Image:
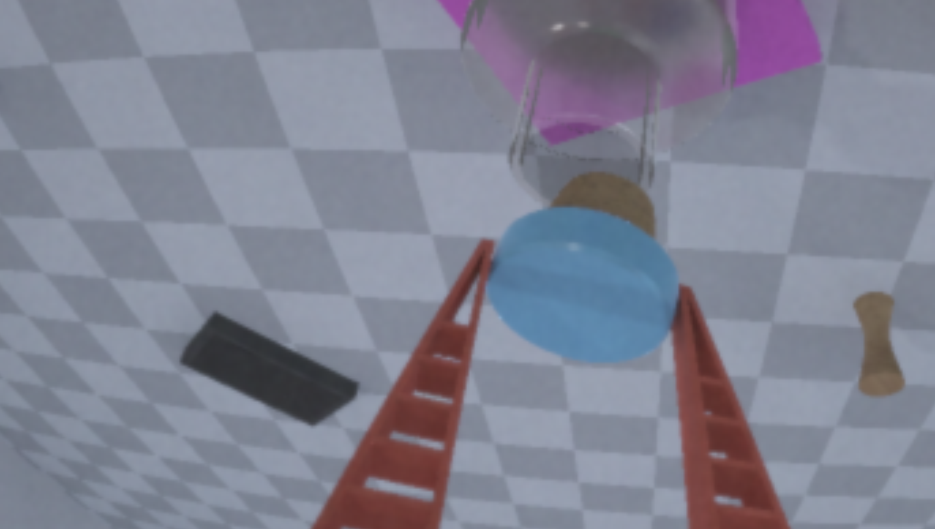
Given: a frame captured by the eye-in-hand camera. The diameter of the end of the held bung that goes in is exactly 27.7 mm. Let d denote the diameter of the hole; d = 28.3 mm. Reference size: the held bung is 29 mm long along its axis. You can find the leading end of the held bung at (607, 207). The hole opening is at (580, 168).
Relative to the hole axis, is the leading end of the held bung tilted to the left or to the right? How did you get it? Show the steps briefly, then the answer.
Leading end at (607, 207)
20 mm back along its center line: (586, 275)
If it were straight, that would be at (598, 279)
The difference has a component of 12.4 px to the left
At about 4.82 px/mm, that's 12.4 / 4.82 = 2.6 mm
Its tail end leans asin(2.6 / 20) = 7° that way, so its leading end points to the right
So: right
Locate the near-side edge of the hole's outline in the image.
(586, 123)
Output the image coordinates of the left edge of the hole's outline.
(519, 160)
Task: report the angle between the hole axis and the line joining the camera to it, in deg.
46
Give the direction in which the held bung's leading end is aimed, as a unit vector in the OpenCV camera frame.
[0.22, -0.76, 0.61]
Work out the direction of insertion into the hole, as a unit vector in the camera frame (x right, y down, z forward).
[0.09, -0.80, 0.60]
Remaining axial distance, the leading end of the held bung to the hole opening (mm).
9.5 mm
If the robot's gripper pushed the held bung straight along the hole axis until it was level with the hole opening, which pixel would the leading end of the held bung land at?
(611, 176)
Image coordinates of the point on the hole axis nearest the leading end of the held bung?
(576, 198)
